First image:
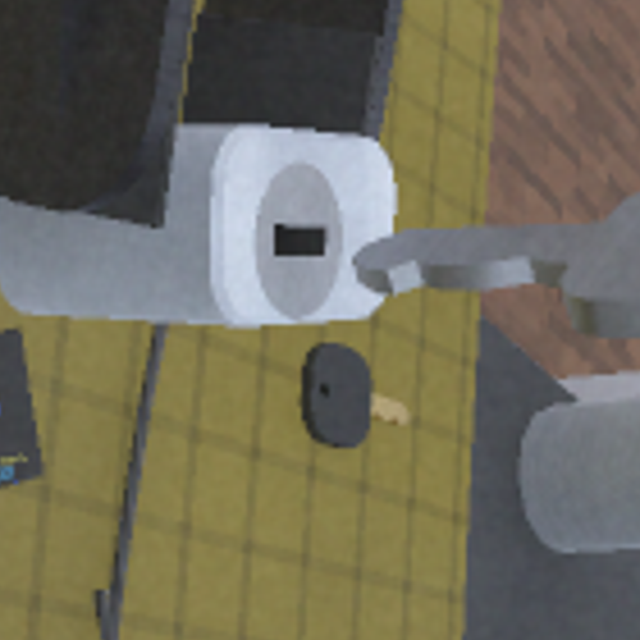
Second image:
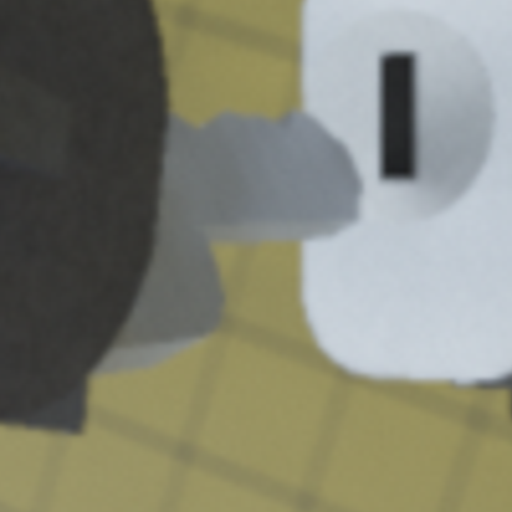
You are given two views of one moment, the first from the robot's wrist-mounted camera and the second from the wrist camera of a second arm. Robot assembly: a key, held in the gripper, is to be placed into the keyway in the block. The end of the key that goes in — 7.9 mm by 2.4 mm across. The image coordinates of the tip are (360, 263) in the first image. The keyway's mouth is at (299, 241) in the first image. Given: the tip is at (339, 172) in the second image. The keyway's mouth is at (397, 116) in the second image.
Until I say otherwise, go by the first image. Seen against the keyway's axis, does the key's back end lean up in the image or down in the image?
up
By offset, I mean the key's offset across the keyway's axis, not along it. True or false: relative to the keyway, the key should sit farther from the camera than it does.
False
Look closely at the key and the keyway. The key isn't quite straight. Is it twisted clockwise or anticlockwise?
anticlockwise
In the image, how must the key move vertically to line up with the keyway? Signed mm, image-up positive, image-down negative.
+1.8 mm
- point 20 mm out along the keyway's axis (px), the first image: (497, 246)
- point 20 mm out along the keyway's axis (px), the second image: (231, 110)
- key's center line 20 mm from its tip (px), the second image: (176, 168)
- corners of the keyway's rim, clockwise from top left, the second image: (378, 52), (416, 51), (416, 180), (377, 180)
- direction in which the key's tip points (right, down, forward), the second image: [0.36, 0.02, 0.93]
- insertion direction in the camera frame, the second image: [0.41, 0.00, 0.91]
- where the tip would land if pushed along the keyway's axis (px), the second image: (371, 172)
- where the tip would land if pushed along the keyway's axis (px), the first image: (321, 262)
